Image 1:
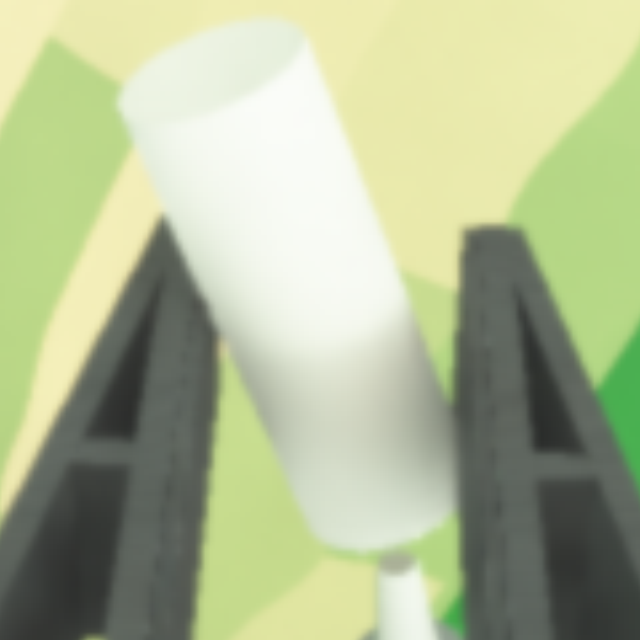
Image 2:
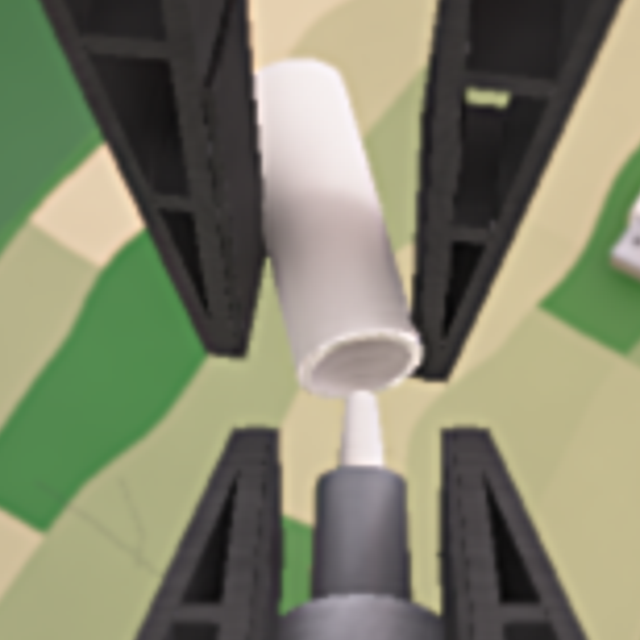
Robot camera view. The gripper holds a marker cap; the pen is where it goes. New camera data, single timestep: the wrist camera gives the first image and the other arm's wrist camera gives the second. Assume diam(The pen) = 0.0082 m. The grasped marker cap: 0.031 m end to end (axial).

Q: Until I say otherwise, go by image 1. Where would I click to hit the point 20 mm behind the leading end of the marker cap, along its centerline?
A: (279, 234)

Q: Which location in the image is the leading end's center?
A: (390, 493)

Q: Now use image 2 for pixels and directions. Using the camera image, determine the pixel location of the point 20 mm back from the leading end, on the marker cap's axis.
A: (312, 186)

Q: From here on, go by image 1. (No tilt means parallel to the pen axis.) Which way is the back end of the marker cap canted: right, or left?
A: It's canted left.

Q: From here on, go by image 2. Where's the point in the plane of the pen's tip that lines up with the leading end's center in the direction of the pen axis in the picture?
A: (360, 409)

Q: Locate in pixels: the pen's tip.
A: (360, 398)

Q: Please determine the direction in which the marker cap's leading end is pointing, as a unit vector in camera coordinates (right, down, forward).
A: [0.24, 0.81, -0.53]

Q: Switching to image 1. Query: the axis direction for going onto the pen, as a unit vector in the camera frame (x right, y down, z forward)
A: [0.08, 0.89, 0.45]

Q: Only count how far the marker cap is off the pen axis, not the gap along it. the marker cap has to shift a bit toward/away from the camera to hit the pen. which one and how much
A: toward, 1.9 mm

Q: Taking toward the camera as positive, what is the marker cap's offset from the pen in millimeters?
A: -1.9 mm

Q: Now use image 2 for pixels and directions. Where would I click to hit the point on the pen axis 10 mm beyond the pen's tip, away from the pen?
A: (360, 297)

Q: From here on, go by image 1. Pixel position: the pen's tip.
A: (396, 563)

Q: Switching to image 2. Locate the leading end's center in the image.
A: (361, 367)

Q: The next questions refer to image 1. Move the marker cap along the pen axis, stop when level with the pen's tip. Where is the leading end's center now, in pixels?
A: (396, 543)

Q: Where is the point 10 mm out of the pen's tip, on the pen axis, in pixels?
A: (381, 438)

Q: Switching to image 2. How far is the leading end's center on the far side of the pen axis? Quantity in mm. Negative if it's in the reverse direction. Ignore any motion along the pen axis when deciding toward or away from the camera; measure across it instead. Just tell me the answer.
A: 2.0

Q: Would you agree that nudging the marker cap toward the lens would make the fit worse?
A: No
